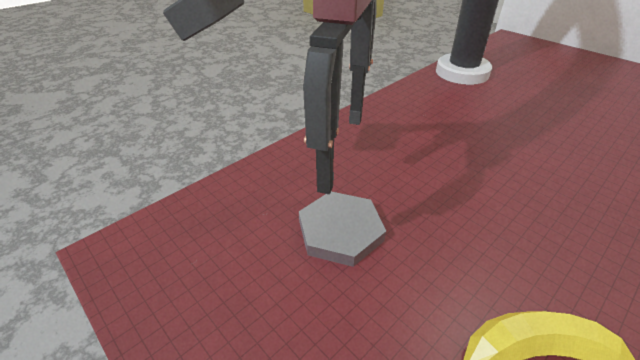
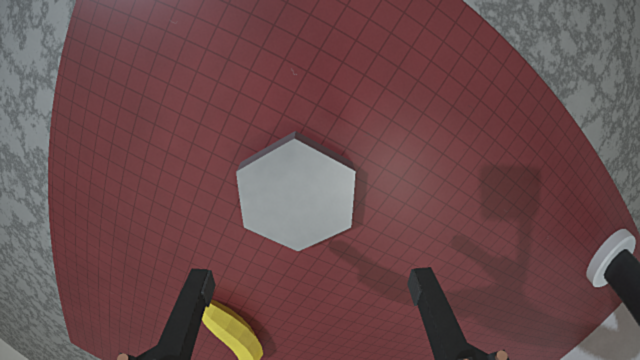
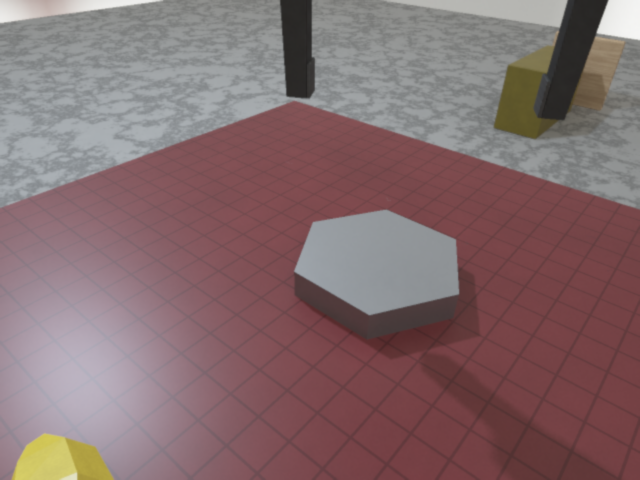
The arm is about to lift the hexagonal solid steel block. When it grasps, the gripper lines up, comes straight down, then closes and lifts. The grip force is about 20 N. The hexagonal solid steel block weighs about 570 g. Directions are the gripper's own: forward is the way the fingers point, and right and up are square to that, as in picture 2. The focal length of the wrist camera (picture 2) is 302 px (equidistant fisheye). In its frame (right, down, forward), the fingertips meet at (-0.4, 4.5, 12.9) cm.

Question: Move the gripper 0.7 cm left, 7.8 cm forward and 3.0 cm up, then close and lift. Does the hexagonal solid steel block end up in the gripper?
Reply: No.

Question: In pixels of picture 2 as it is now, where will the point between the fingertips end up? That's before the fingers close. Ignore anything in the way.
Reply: (298, 150)

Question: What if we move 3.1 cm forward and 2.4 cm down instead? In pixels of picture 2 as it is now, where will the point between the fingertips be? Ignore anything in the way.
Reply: (311, 269)

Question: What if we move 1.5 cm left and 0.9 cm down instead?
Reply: (279, 292)

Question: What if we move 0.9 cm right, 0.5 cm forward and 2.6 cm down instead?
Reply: (328, 306)
